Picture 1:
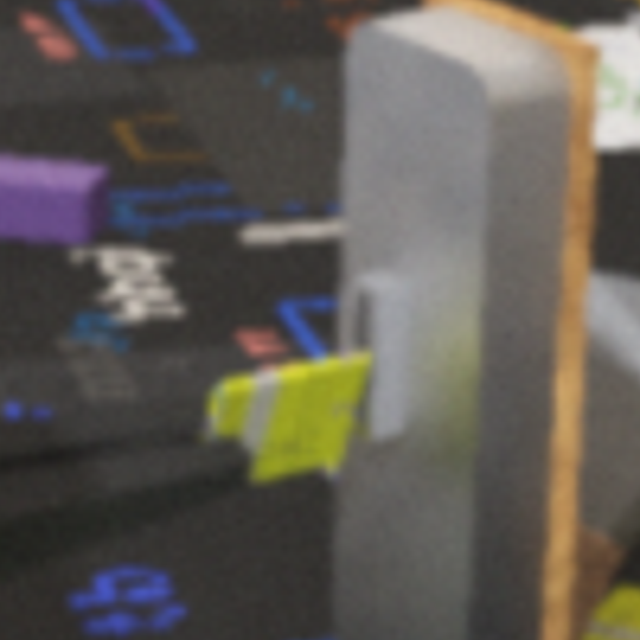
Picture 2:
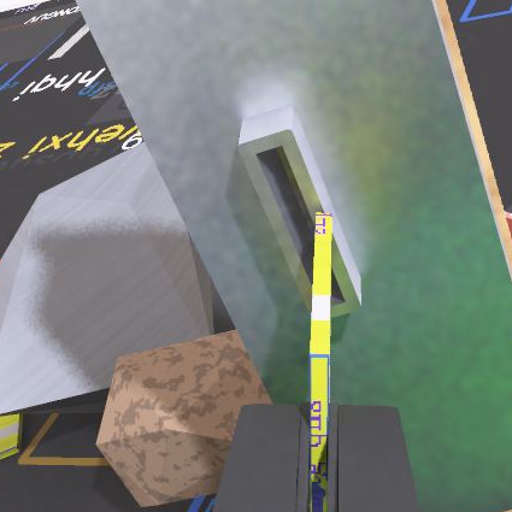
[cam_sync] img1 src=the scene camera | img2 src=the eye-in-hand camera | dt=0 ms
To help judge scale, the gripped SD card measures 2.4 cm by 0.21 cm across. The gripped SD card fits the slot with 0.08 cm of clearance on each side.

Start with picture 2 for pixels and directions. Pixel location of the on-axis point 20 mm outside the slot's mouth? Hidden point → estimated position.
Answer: (298, 317)

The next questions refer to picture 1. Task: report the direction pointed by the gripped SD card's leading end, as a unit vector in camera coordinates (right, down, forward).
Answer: [0.87, -0.21, 0.43]

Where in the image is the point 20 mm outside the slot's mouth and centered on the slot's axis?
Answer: (269, 382)

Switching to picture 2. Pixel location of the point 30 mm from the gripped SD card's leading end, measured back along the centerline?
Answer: (319, 429)

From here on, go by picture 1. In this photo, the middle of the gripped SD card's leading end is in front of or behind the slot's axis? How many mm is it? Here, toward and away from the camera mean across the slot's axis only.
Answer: behind, 4.0 mm

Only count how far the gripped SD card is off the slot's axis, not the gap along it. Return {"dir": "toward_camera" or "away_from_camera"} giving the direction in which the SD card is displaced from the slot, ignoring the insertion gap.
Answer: {"dir": "away_from_camera"}

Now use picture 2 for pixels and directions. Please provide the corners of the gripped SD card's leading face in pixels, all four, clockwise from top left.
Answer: (316, 212), (331, 212), (330, 358), (315, 358)

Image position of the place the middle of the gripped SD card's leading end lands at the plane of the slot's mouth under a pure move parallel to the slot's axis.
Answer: (323, 283)

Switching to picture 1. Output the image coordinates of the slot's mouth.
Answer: (361, 359)

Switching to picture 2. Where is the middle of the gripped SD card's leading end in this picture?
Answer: (323, 288)

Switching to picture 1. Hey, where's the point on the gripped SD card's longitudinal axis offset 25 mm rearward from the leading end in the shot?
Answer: (239, 432)

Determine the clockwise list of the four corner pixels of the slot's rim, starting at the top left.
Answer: (357, 290), (369, 296), (365, 428), (353, 421)

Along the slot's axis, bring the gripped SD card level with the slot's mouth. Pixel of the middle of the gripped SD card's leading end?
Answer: (359, 404)

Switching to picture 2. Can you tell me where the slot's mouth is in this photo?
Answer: (302, 231)

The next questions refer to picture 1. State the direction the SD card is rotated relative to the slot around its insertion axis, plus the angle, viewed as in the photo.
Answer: clockwise, 20°

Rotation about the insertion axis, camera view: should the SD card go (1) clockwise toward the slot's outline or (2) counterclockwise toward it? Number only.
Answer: 2

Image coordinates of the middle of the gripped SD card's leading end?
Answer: (354, 406)

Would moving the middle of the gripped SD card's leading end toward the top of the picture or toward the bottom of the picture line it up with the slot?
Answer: up

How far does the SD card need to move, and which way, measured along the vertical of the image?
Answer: 7.8 mm toward the top

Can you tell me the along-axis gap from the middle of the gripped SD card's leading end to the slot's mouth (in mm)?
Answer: 1.2 mm

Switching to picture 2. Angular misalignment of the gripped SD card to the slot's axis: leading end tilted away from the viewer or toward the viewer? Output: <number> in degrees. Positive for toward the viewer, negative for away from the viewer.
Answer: -1

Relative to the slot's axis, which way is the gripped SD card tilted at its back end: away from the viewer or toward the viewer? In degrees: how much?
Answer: toward, 1°

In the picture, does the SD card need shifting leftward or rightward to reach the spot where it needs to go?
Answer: It needs shifting leftward.
